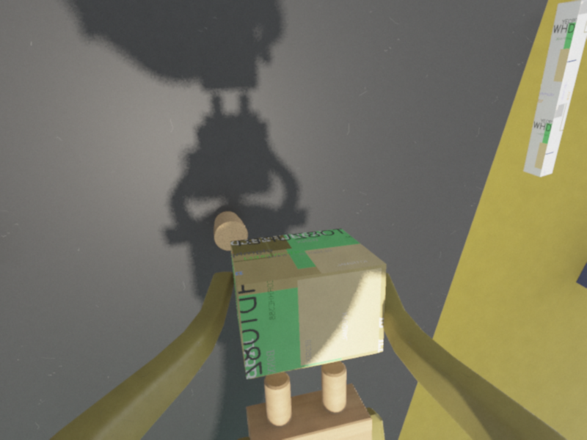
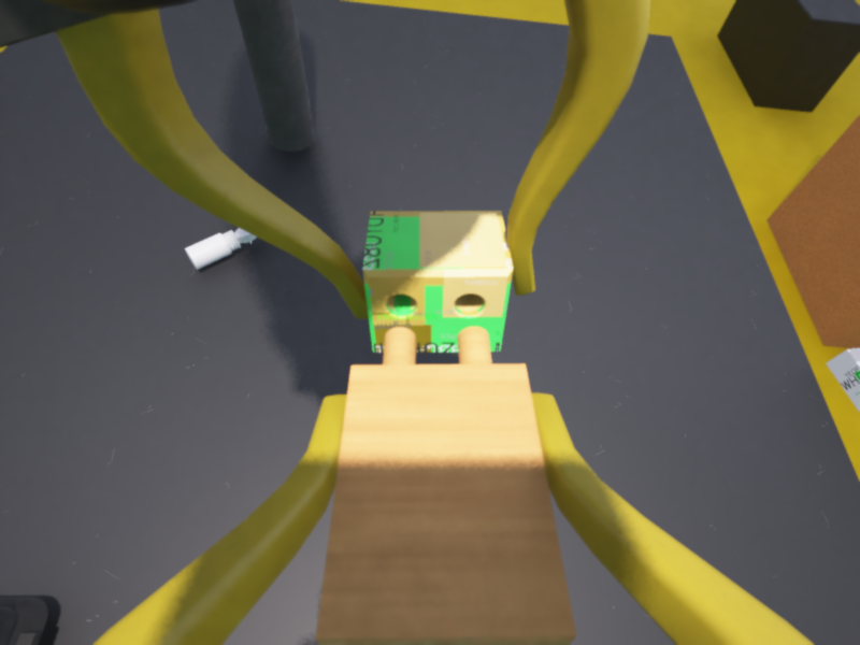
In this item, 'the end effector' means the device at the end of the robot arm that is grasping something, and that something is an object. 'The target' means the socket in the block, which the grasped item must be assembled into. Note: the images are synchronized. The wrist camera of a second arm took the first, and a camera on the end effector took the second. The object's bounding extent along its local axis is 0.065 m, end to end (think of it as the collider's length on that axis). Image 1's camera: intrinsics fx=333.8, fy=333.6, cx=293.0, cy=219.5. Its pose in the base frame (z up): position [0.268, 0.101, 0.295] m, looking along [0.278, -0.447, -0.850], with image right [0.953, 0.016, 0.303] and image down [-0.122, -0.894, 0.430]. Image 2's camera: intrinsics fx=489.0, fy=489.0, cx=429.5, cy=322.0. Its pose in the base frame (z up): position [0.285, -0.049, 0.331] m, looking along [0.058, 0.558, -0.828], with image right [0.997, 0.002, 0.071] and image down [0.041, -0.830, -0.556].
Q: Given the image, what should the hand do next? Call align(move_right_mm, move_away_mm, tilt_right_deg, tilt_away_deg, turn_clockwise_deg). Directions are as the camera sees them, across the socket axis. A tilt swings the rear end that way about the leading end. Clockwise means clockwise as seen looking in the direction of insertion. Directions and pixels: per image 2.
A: align(-0.1, 0.0, 0, 0, 0)
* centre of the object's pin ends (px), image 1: (305, 372)
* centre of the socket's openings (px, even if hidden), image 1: (304, 342)
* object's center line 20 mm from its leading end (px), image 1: (307, 424)
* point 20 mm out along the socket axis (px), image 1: (306, 397)
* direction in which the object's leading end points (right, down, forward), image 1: [-0.04, -0.96, -0.28]
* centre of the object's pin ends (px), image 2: (436, 335)
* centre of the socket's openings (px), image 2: (435, 306)
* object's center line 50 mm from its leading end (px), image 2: (442, 548)
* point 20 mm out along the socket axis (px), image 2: (437, 366)
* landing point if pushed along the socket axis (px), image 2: (435, 306)
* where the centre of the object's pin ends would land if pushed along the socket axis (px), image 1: (304, 342)
